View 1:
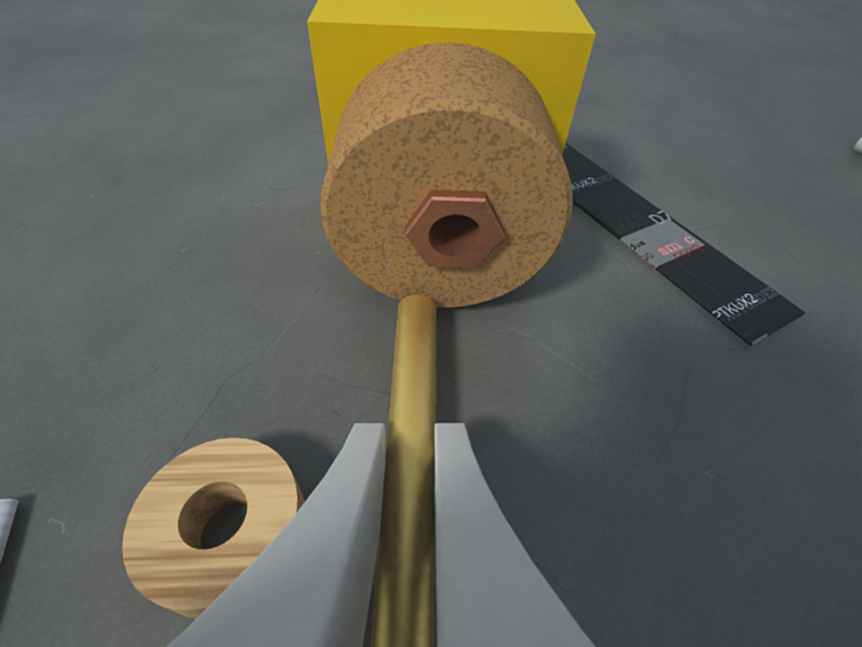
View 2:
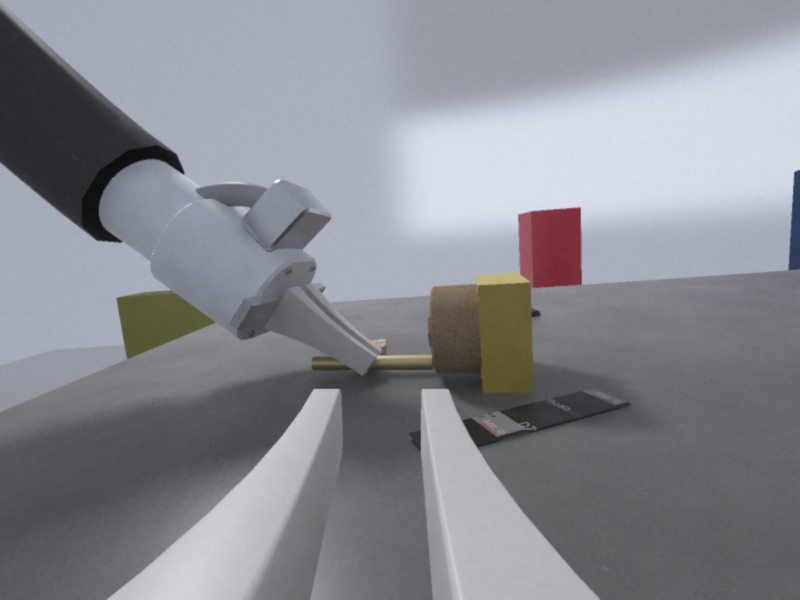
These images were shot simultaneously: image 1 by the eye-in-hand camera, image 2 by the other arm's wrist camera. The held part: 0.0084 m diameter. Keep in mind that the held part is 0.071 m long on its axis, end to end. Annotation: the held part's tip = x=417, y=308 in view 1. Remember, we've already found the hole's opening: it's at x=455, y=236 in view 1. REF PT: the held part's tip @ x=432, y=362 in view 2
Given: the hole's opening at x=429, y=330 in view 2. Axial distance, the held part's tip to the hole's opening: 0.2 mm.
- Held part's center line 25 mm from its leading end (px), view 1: x=412, y=408
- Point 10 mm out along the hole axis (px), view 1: x=456, y=273
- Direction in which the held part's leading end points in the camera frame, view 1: [0.01, -0.76, 0.65]
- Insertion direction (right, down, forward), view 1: [0.00, -0.77, 0.64]
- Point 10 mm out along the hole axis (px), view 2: x=411, y=330
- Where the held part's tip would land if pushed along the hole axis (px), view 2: x=433, y=362
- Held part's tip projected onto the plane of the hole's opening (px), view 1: x=417, y=307

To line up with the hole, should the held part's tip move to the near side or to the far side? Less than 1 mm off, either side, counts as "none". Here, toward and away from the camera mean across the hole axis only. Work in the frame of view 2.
Near side

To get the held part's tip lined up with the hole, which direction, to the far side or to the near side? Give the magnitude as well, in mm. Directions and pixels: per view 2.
11.7 mm to the near side

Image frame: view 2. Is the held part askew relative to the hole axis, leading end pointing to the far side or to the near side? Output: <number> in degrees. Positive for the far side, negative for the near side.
0

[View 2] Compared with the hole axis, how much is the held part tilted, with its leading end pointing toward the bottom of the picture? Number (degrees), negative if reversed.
1
